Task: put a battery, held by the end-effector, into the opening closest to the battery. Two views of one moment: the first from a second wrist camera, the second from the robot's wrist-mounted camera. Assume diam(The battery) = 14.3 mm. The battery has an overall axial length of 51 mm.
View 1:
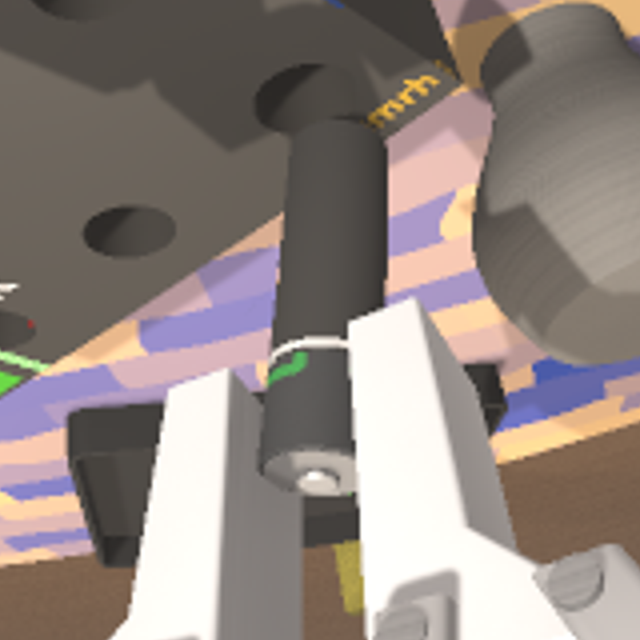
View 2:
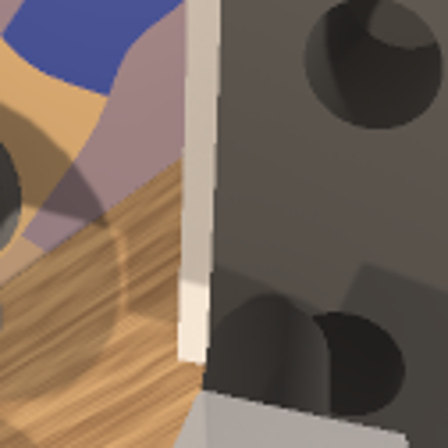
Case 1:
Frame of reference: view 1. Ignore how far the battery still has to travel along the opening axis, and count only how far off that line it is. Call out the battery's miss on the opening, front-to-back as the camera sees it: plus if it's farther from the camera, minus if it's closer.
+8.4 mm

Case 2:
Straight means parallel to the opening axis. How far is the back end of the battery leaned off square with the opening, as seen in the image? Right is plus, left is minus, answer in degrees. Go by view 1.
-13°

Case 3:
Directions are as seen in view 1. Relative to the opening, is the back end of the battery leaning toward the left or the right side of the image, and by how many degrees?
Toward the left side, 13 degrees

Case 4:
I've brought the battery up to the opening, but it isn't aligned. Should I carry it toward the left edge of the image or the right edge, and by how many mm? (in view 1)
The left edge, 2.8 mm

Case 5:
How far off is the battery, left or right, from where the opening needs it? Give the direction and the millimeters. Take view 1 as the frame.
2.8 mm right

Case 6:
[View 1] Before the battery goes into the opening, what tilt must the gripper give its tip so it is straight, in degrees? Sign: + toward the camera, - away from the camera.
+6°

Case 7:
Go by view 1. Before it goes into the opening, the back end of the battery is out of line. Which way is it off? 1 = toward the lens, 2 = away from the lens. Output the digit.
1

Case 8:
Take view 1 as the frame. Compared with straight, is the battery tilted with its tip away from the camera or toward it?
It's tilted with its tip away from the camera.
